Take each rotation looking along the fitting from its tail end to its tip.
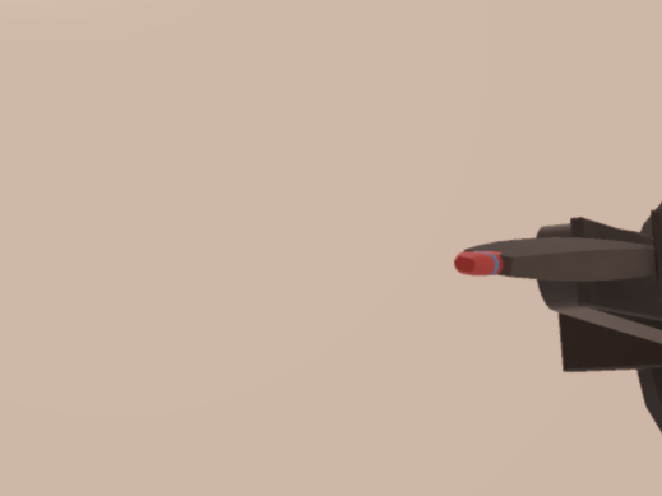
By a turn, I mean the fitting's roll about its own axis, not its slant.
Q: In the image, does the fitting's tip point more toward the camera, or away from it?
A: toward
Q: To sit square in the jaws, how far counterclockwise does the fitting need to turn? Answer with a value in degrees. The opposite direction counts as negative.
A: -13
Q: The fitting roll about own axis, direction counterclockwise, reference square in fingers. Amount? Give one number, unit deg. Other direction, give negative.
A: 13
